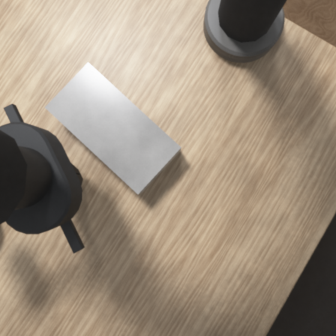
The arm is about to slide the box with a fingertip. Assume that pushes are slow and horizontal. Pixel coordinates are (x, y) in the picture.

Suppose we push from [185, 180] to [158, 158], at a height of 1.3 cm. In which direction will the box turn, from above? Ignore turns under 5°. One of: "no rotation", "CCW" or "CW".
no rotation
